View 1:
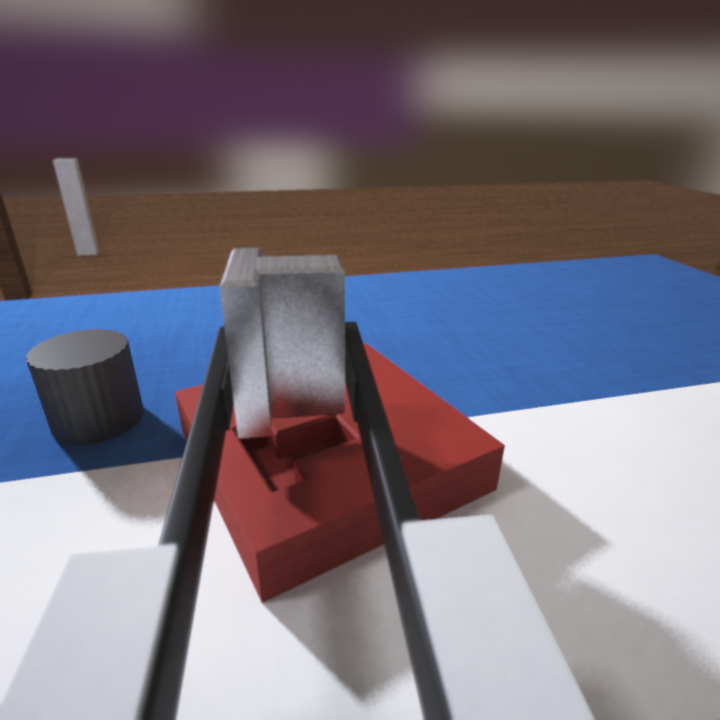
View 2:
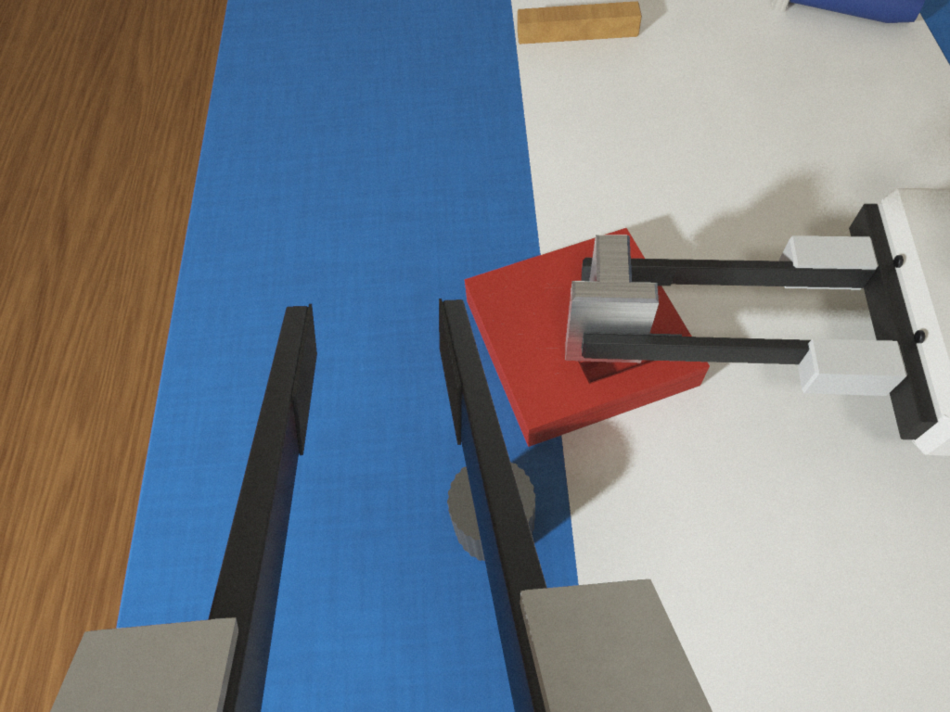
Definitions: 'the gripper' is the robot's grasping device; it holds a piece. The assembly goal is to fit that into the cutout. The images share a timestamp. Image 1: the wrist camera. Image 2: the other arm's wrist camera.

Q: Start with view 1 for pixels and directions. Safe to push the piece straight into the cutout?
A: No. Turn the piece 23.2 deg anticlockwise, as seen from its upper end. Shift the piece 1.9 mm to the right and 4.1 mm nearer to the camera. Then push it straight in.
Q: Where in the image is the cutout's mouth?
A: (301, 440)
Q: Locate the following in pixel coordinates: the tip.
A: (293, 407)
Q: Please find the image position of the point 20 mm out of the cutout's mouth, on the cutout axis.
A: (298, 385)
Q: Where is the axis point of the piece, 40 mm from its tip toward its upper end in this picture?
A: (286, 284)
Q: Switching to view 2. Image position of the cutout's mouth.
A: (609, 339)
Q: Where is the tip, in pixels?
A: (601, 331)
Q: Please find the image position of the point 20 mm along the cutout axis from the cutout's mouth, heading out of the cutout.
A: (614, 314)
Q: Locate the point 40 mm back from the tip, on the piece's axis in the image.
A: (612, 275)
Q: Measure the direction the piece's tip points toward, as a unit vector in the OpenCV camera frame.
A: [0.06, 0.49, 0.87]
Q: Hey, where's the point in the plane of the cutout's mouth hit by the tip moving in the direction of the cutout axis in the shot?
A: (599, 342)
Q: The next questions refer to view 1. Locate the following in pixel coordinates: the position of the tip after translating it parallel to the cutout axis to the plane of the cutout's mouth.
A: (294, 432)
